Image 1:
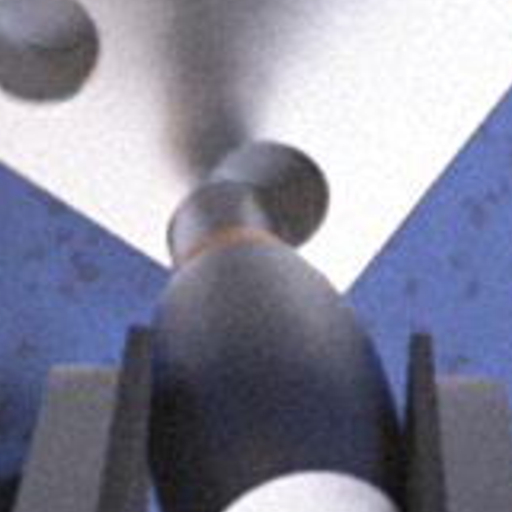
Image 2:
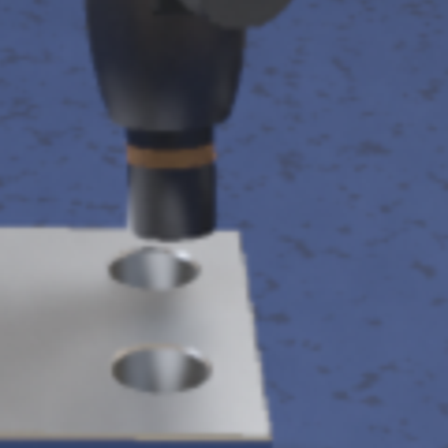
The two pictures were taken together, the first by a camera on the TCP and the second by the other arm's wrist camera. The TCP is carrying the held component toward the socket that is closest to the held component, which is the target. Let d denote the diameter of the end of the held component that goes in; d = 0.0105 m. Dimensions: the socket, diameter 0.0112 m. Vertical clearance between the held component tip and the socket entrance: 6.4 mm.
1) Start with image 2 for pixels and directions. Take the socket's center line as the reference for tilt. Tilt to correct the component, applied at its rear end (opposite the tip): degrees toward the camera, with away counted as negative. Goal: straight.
10°
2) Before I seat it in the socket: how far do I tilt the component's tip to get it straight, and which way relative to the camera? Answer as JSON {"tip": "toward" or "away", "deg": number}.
{"tip": "away", "deg": 10}
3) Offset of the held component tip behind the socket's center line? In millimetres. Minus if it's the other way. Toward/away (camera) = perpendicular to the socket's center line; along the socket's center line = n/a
-3.3
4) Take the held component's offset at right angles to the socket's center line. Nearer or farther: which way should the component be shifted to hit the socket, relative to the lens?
Farther
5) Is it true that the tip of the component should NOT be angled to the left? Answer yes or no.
no
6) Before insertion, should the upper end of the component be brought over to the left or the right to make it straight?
right
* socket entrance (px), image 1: (269, 199)
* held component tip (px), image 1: (222, 229)
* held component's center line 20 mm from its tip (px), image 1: (254, 359)
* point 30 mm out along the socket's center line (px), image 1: (258, 375)
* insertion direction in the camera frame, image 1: [-0.03, -0.25, 0.97]
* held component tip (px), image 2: (173, 231)
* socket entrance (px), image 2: (153, 267)
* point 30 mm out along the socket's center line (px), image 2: (159, 26)
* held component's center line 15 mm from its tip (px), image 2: (169, 104)
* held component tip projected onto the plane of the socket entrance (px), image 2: (171, 280)
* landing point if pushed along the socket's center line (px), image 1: (226, 197)
